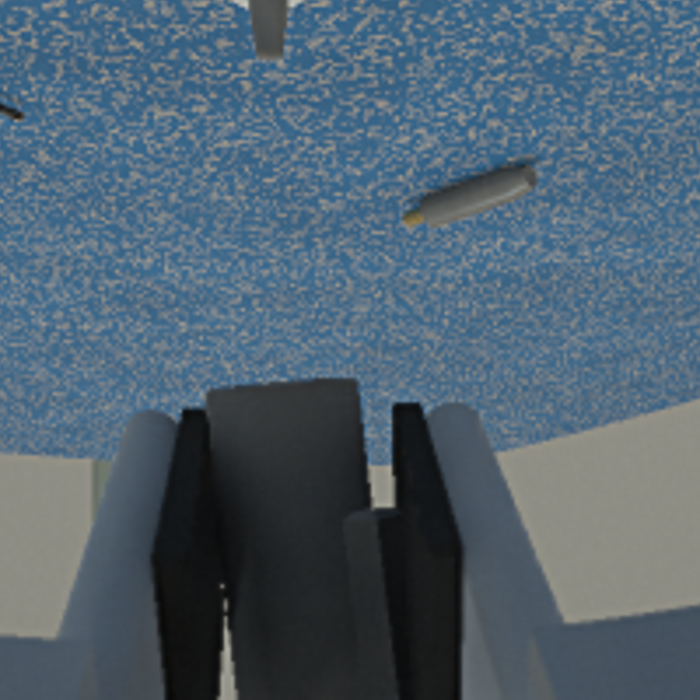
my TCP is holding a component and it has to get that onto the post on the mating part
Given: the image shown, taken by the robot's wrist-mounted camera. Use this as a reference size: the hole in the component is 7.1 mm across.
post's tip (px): (269,55)
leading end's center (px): (280,384)
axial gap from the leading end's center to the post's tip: 23.4 mm
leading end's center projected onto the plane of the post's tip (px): (269,67)
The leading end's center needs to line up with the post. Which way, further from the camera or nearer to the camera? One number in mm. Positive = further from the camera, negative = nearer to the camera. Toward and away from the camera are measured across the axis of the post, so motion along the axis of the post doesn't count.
-2.0
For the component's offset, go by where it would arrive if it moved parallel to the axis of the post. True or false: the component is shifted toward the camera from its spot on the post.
False
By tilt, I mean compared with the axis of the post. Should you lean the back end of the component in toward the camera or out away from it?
toward
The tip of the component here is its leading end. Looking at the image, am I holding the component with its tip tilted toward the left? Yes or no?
Yes
